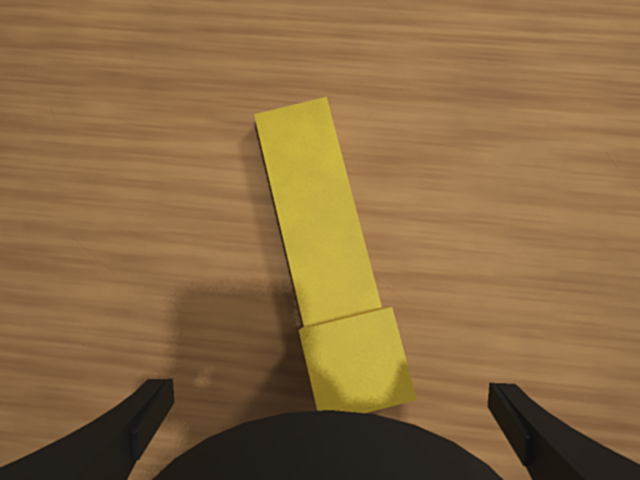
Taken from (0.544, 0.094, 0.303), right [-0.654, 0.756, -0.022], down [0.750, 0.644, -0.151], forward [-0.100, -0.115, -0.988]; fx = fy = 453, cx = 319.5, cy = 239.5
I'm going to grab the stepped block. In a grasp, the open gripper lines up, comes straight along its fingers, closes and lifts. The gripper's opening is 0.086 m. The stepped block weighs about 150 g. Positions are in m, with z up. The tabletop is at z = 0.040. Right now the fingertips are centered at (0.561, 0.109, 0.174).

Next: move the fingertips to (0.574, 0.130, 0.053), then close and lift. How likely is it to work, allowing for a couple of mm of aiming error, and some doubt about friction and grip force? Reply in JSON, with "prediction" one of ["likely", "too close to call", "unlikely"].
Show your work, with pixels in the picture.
Open fingertips: (265, 396) and (427, 398)
Their height above the table: 0.013 m
Way in: clear.
The fingers overlap it by 0.020 m from their tips.
They meet a corner or a slope.
That's too steep for friction to hold.
Answer: {"prediction": "unlikely"}
